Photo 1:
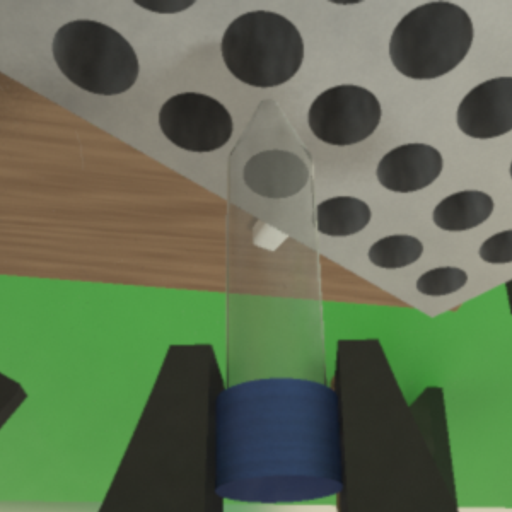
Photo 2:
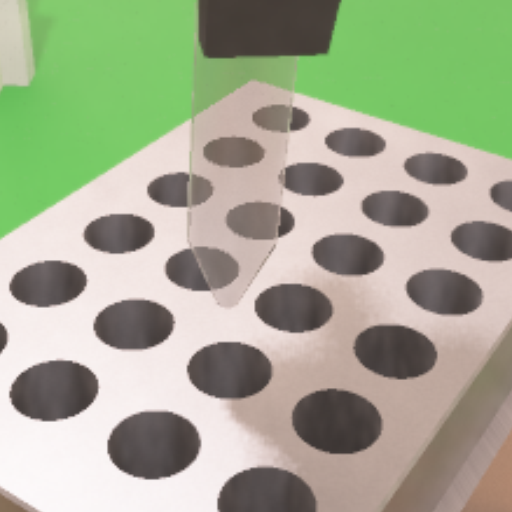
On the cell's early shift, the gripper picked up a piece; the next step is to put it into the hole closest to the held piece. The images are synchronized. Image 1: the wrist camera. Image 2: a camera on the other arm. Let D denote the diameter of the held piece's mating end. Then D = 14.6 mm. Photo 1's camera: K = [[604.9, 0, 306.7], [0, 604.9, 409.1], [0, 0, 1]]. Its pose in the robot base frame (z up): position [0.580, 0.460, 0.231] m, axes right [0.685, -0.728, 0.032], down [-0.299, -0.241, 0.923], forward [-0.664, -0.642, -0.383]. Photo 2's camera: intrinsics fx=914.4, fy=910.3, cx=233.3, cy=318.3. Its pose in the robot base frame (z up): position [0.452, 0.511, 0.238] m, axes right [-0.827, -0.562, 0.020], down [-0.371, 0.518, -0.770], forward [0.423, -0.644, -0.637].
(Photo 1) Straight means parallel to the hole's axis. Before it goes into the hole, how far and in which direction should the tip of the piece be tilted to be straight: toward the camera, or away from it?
3° away from the camera
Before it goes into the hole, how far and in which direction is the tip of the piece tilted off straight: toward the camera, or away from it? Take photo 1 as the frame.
3° toward the camera
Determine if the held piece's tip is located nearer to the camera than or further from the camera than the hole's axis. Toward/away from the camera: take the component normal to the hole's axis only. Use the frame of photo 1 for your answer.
Nearer
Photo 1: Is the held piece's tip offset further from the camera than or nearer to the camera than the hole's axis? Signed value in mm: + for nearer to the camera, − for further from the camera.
+0.6
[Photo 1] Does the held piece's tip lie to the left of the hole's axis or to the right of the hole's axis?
Right
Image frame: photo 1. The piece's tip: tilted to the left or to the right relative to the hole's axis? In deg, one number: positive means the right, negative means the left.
-1
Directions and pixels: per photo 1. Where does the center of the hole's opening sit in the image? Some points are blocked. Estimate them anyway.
[262, 51]
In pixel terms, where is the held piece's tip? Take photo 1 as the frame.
[268, 107]
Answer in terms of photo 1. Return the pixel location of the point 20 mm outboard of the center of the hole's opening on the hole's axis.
[263, 131]
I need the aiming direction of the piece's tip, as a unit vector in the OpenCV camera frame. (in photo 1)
[-0.04, -0.94, 0.34]
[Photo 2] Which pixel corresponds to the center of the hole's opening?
[229, 369]
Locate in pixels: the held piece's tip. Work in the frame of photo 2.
[227, 301]
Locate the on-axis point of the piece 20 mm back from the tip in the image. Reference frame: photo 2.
[234, 201]
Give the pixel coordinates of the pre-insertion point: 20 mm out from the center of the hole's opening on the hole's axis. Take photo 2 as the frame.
[231, 281]
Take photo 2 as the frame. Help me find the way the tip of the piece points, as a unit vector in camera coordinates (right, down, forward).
[-0.06, 0.78, 0.62]
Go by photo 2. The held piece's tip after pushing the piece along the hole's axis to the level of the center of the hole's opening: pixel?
[225, 366]
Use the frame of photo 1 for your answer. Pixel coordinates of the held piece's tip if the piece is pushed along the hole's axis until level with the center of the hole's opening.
[267, 48]
